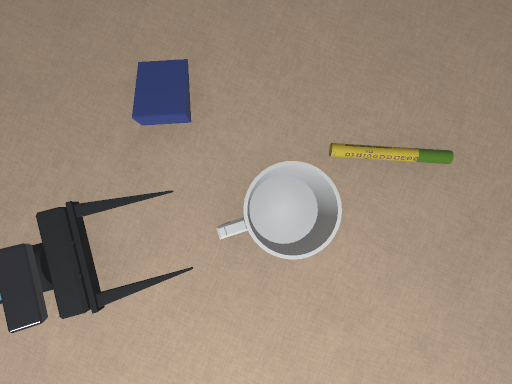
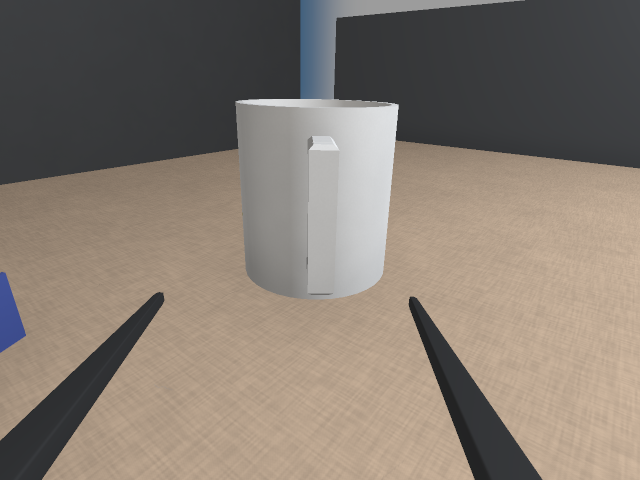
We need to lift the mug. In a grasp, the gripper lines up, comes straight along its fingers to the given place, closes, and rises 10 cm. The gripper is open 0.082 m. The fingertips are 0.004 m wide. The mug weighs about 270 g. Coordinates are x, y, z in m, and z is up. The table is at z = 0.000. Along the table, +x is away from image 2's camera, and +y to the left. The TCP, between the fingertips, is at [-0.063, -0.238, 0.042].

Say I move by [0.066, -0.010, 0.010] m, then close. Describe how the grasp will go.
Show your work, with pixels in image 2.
Open fingertips: [233, 207] and [402, 211]
Their height above the table: 0.052 m
Way in: clear.
The fingers overlap it by 0.026 m from their tips.
Width at the pads: 0.011 m
Once gripped, the pads press on it head-on.
Weight: about 270 g
Center of mass: [316, 204]
The pads can hold that.
Answer: It's held firmly, and lifts cleanly.

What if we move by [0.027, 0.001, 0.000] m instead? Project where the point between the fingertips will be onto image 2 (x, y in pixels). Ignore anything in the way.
[290, 263]

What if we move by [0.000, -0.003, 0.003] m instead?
[295, 291]

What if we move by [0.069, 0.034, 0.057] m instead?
[220, 104]

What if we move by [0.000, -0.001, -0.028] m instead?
[290, 365]
